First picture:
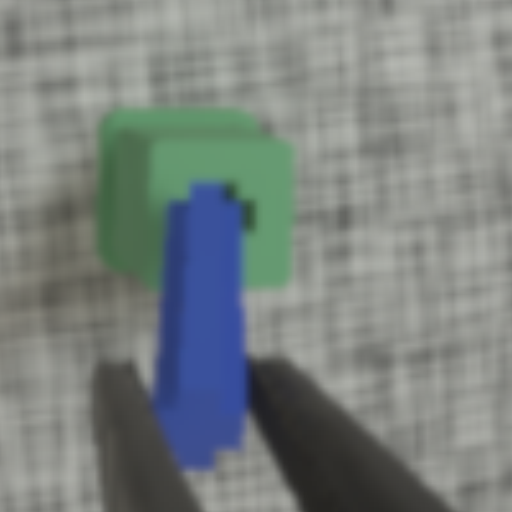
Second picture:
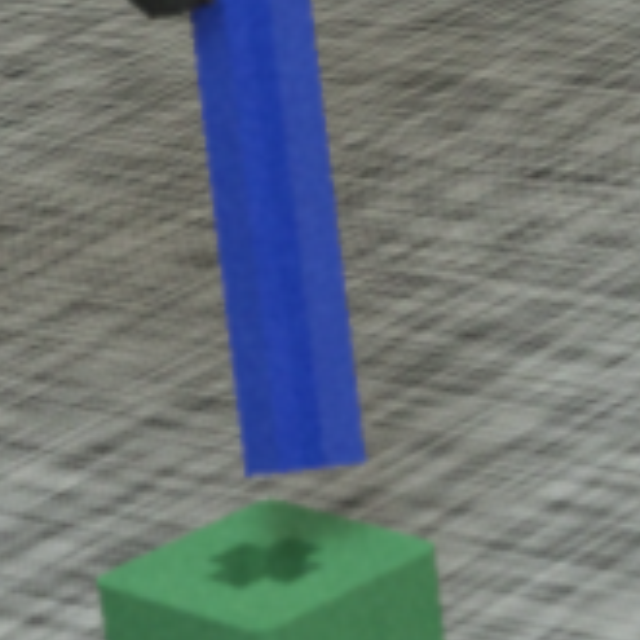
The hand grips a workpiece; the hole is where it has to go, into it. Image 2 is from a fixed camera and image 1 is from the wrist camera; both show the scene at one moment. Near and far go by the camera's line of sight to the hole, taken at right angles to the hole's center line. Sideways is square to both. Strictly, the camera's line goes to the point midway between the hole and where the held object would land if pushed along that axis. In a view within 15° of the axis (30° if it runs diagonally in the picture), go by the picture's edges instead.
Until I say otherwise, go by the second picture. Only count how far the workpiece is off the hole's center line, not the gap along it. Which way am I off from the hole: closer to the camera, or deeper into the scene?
Deeper into the scene.
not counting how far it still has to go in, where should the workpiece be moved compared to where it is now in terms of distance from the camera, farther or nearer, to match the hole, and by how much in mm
nearer, 2 mm
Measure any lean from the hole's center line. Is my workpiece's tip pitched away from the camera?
No.
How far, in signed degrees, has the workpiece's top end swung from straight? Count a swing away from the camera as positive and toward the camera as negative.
+21°
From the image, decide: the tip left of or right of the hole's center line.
Right
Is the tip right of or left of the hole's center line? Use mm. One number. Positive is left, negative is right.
-4
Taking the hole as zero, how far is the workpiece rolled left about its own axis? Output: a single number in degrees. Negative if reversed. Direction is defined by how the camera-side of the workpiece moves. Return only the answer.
0
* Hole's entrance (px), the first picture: (222, 216)
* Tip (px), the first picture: (203, 215)
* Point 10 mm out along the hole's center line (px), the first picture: (244, 230)
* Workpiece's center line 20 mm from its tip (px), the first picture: (201, 291)
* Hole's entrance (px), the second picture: (265, 562)
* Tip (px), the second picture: (306, 469)
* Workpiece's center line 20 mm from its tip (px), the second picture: (274, 203)
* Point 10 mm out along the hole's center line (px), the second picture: (249, 438)
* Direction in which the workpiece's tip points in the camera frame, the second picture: [0.12, 0.99, 0.01]
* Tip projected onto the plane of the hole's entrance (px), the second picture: (315, 547)
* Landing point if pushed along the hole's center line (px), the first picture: (190, 207)
